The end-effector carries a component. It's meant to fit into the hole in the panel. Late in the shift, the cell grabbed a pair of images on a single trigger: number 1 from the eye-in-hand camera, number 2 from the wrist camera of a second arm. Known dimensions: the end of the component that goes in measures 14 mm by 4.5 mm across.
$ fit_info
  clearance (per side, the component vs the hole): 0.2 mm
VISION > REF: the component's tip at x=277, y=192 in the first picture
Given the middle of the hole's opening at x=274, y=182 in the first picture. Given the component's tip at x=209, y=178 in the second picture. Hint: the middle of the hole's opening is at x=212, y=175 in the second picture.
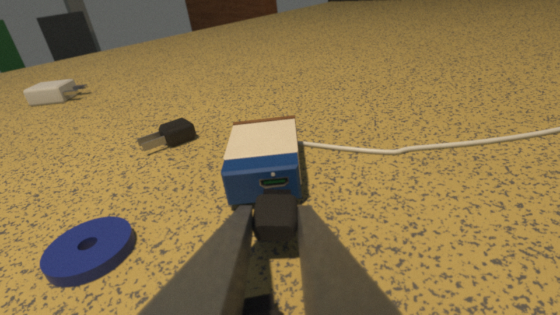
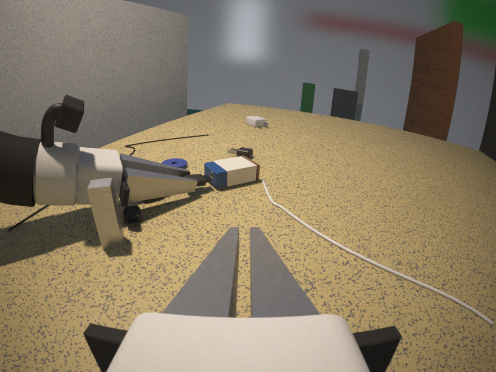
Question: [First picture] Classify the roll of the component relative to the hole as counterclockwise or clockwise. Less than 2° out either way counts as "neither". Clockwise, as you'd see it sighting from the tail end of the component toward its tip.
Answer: Clockwise
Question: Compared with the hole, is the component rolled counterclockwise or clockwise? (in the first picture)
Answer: Clockwise
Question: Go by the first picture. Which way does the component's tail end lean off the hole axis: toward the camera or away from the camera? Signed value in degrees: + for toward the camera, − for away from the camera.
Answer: 5.0
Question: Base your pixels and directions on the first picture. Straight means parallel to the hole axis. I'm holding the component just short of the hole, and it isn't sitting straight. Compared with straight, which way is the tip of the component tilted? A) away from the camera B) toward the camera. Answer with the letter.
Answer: A
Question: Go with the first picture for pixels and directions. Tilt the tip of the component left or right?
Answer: Left
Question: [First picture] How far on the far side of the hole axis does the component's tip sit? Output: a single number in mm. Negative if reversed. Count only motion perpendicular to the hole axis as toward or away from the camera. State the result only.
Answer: 2.8
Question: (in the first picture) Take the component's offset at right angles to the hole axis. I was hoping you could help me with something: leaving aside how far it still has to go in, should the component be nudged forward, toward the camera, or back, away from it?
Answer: forward
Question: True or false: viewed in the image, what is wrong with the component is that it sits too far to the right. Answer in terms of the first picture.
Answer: True
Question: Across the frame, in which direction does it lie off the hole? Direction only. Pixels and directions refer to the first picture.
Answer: right
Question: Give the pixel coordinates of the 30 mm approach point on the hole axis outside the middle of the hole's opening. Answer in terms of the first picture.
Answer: x=273, y=220
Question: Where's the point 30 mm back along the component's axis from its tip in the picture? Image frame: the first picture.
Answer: x=274, y=227
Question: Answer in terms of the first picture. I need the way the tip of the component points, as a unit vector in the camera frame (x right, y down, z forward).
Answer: [0.04, -0.39, 0.92]
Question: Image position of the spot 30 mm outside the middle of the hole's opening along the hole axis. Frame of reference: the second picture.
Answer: x=191, y=180
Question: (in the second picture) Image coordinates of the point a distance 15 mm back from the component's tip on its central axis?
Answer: x=198, y=179
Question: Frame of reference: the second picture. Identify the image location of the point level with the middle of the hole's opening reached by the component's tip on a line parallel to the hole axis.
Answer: x=212, y=178
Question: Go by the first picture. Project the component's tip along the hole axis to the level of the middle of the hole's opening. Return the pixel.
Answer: x=277, y=187
